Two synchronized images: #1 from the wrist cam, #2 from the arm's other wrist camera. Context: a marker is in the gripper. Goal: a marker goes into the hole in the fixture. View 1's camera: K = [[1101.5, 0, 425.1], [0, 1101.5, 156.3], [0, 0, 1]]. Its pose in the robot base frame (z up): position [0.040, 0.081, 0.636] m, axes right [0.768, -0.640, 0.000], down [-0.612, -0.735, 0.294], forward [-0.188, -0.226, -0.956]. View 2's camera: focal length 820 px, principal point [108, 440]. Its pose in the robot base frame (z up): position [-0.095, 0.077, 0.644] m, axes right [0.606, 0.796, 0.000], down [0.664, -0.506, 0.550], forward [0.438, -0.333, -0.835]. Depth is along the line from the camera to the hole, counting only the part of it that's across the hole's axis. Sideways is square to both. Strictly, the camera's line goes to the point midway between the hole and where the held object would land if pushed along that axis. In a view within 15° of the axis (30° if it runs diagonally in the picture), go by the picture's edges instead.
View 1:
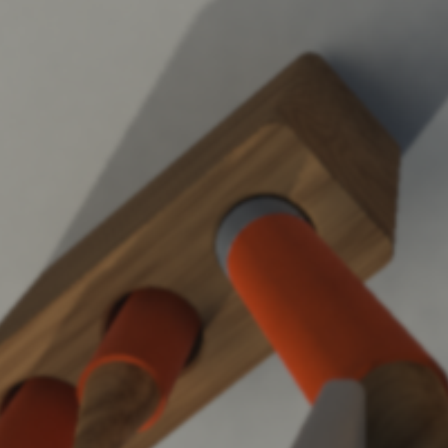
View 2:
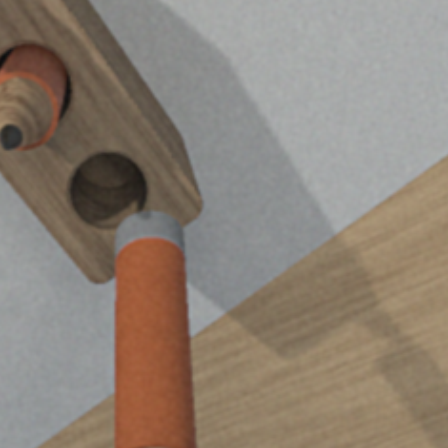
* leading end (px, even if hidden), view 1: [260, 240]
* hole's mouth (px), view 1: [267, 242]
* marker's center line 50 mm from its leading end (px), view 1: [347, 352]
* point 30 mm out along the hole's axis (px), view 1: [245, 302]
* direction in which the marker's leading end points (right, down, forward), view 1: [-0.39, -0.26, 0.88]
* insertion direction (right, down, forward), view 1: [0.00, -0.29, 0.96]
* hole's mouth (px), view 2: [108, 193]
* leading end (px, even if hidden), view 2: [149, 235]
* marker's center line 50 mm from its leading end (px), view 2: [153, 394]
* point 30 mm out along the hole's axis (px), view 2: [108, 229]
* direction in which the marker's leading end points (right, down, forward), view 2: [0.01, -0.83, 0.56]
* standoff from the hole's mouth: 25 mm
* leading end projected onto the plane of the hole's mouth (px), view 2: [145, 204]
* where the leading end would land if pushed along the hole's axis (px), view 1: [277, 196]

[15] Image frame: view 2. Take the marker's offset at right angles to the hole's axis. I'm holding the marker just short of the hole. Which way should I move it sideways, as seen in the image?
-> Left.

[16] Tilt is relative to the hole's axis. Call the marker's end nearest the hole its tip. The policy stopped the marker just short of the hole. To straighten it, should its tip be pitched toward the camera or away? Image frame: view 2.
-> Its tip should be pitched away from the camera.

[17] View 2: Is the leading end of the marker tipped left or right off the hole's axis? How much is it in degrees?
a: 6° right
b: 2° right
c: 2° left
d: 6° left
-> b

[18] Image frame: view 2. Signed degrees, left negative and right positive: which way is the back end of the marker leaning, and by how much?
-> -2°

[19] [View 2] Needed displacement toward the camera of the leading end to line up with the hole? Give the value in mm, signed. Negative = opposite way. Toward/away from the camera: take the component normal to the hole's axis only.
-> 4

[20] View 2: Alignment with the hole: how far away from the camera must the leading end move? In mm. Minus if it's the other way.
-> -4

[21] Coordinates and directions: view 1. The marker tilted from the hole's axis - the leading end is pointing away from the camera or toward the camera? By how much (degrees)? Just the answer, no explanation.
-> away, 9°

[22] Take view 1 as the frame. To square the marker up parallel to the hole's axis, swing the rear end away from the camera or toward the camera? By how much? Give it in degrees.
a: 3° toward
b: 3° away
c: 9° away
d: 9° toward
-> c
